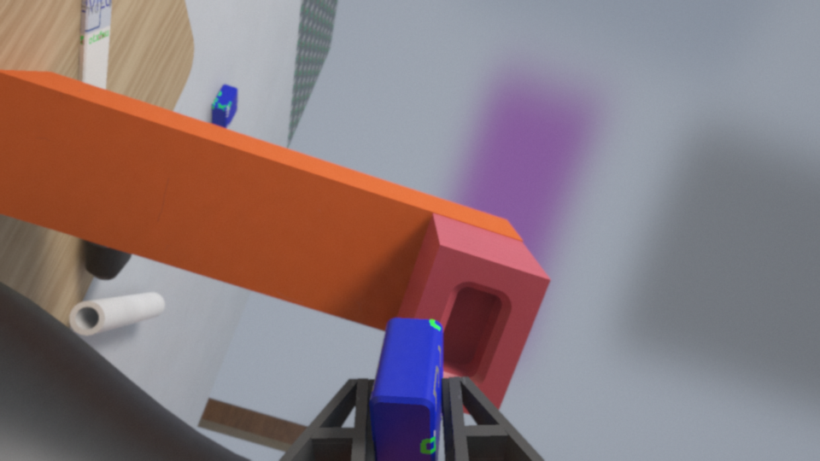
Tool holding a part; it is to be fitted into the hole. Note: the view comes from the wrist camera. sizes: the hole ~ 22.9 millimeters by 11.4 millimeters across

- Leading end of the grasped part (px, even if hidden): x=416, y=361
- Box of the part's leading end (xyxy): [390, 318, 439, 401]
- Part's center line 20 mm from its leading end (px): x=403, y=447
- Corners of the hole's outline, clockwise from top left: x=461, y=286, x=506, y=300, x=474, y=384, x=430, y=371
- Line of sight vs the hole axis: 23°
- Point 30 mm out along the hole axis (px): x=483, y=395
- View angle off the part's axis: 43°
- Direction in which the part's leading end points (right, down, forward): [0.12, -0.51, 0.85]
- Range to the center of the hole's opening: 15.6 cm
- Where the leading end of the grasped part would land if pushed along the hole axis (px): x=413, y=301
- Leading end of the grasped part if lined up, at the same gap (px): x=485, y=404
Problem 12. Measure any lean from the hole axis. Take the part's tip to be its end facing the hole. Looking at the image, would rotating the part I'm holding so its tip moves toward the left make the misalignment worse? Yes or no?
No
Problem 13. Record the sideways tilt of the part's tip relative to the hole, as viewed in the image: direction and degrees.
Right, 10°
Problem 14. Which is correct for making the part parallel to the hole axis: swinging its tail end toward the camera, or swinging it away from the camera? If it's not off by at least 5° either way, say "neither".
Toward
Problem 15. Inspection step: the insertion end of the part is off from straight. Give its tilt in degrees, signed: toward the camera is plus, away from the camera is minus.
17°
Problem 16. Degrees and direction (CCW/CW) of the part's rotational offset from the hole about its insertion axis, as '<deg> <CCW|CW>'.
19 CCW
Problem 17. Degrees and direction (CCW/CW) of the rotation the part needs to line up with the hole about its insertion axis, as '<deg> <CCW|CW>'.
19 CW
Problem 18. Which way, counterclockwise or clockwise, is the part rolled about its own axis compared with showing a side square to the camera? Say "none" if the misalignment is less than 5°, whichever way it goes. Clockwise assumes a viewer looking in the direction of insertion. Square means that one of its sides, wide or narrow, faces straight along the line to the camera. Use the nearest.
Counterclockwise
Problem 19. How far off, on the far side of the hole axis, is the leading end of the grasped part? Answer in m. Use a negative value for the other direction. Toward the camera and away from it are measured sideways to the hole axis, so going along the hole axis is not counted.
-0.0109
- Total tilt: 19°
